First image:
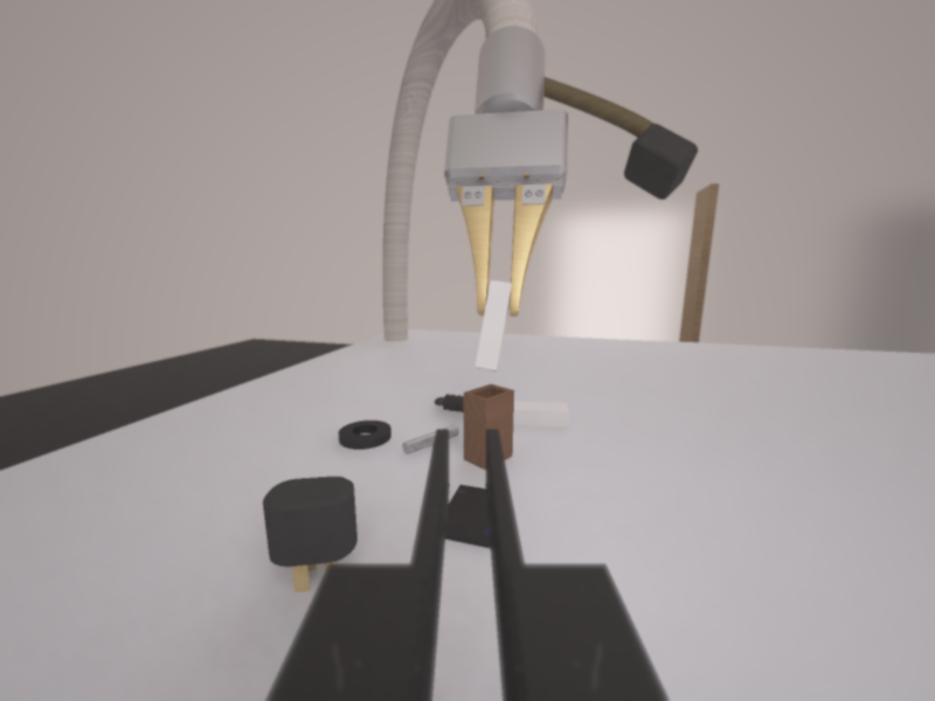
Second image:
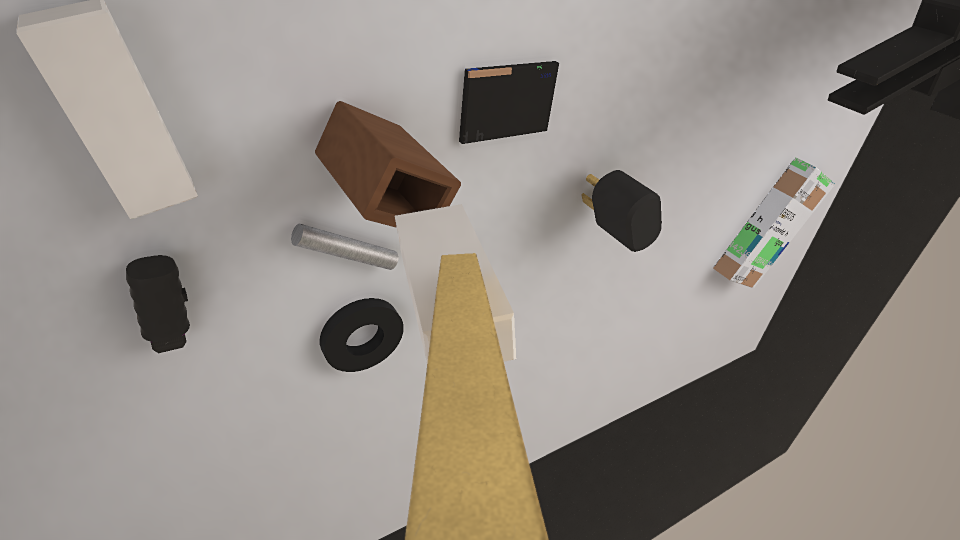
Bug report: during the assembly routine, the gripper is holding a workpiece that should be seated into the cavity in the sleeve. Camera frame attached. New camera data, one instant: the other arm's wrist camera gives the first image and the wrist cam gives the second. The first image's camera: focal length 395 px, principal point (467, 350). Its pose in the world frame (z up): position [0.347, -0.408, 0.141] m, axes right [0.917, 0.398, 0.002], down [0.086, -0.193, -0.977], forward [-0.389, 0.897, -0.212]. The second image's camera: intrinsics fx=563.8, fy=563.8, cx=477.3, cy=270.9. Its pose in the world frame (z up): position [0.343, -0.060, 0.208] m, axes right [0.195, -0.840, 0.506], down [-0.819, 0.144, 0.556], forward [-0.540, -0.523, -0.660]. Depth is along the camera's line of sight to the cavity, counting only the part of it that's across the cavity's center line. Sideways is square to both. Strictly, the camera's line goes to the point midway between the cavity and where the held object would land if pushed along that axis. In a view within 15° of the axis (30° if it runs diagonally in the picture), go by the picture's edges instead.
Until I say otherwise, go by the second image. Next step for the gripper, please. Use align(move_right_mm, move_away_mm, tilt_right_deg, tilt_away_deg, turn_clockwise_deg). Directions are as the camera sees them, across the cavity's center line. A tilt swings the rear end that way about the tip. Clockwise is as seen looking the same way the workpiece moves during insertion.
align(2.3, -1.1, 11, 15, 36)
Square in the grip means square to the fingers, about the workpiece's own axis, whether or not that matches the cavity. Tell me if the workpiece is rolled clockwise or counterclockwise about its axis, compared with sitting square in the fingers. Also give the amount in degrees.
counterclockwise, 1°
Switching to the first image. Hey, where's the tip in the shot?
(486, 369)
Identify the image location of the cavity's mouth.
(489, 391)
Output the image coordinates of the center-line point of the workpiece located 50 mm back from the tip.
(498, 302)
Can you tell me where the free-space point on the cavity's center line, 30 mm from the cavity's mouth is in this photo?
(489, 351)
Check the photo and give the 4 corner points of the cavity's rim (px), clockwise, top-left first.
(470, 392), (491, 385), (507, 390), (486, 397)
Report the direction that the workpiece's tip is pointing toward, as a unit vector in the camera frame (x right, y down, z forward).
[-0.18, 0.98, -0.06]
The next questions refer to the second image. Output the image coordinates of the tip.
(430, 228)
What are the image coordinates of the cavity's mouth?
(413, 199)
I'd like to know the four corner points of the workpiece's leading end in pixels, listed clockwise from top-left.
(397, 216), (458, 205), (462, 239), (403, 250)
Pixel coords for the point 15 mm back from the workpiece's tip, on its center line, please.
(438, 250)
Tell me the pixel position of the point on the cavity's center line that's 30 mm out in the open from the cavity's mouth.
(454, 244)
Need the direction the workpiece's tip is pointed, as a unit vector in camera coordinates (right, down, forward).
[-0.23, -0.53, 0.82]
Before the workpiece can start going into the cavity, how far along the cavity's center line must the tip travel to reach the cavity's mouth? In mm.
15.8 mm
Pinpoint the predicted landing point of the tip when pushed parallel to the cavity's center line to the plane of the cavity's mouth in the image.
(410, 206)
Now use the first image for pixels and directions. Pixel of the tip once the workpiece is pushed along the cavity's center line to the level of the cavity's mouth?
(486, 390)
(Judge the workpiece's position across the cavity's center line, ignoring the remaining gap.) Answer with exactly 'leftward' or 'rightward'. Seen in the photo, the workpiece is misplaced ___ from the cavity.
leftward
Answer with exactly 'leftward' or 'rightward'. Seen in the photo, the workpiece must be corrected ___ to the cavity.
rightward
